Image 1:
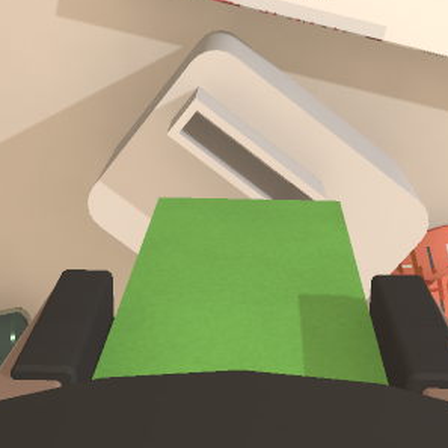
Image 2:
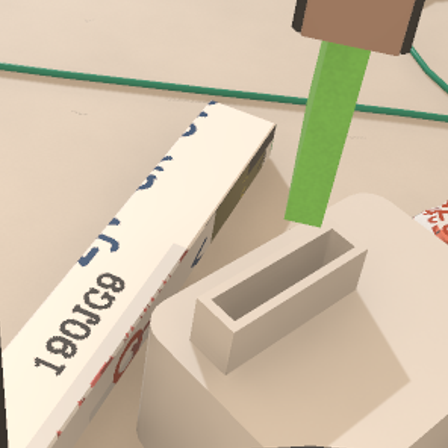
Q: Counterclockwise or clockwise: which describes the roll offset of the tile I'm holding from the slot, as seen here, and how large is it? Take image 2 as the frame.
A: Counterclockwise, 38°.
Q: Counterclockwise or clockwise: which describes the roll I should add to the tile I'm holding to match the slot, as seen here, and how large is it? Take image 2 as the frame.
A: Clockwise, 38°.
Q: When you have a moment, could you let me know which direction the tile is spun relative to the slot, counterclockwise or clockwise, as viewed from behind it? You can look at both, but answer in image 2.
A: Counterclockwise
